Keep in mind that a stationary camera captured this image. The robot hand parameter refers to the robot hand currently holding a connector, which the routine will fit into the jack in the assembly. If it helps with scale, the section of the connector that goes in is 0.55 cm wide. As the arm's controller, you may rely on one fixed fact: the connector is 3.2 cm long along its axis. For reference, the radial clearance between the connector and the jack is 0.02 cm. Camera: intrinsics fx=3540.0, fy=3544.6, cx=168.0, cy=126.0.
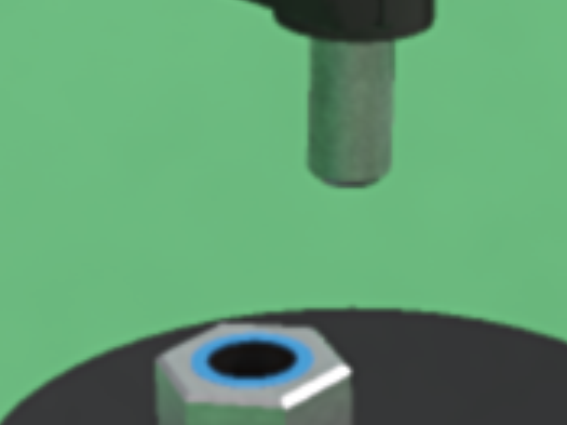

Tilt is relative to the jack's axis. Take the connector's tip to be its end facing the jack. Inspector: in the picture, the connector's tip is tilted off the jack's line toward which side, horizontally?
Left

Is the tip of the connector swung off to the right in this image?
No.

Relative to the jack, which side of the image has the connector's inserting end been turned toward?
Left

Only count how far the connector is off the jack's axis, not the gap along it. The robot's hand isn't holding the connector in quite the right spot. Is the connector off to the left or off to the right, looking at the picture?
It's off to the right.

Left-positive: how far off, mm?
-7 mm

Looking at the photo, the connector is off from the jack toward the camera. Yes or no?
No

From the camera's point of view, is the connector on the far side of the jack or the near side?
The far side
